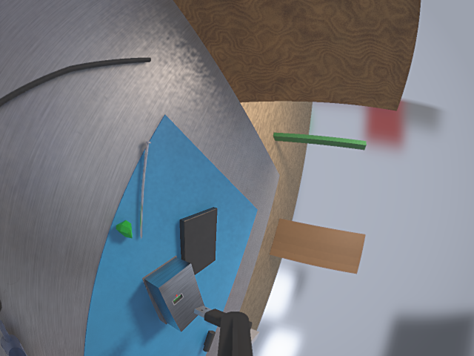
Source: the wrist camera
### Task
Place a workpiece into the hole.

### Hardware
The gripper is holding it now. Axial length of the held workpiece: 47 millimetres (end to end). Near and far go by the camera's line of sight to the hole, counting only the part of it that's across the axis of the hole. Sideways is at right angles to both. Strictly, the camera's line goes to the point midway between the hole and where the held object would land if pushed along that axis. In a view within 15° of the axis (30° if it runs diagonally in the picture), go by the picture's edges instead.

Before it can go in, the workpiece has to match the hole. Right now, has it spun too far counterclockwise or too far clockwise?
clockwise
